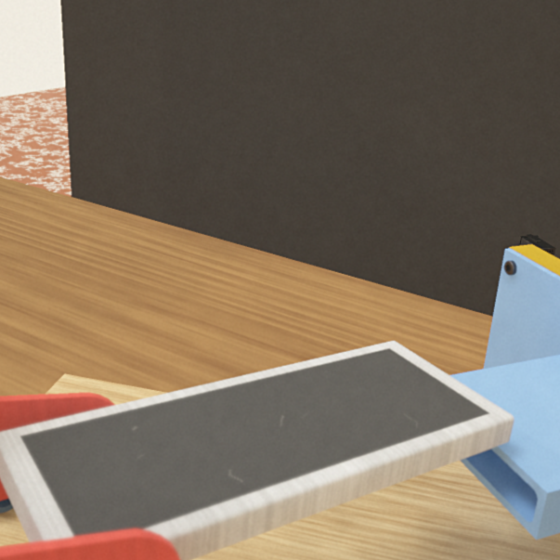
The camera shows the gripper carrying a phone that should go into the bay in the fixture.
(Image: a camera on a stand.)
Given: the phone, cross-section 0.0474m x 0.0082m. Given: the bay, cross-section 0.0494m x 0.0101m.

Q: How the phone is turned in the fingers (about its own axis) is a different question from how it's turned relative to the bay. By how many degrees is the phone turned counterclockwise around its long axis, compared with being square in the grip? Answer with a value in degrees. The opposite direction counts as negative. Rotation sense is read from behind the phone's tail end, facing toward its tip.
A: -3.8

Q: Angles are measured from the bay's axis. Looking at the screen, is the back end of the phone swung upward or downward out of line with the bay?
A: downward

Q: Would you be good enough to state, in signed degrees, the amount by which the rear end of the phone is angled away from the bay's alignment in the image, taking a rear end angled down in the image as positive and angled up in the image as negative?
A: +4.4°

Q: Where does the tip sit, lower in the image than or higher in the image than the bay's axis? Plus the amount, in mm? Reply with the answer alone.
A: 19 mm higher

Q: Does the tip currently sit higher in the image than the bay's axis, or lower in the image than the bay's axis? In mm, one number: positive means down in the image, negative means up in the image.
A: -19

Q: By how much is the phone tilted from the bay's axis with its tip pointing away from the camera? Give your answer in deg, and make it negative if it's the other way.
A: +10.8

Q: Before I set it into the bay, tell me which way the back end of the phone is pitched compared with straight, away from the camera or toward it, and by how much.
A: Toward the camera by 10.8°

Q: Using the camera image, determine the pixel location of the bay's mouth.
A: (476, 452)

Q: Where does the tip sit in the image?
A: (446, 387)

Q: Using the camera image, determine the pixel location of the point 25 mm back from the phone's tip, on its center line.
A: (379, 406)

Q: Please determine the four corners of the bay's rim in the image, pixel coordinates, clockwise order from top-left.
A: (430, 390), (539, 494), (531, 526), (426, 418)

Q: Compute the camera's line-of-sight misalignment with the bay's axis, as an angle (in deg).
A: 56.6

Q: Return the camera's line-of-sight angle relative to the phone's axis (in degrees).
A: 46.6

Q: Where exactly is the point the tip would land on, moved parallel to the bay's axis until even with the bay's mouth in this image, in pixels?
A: (460, 384)

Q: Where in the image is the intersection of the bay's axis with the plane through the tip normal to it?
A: (461, 455)
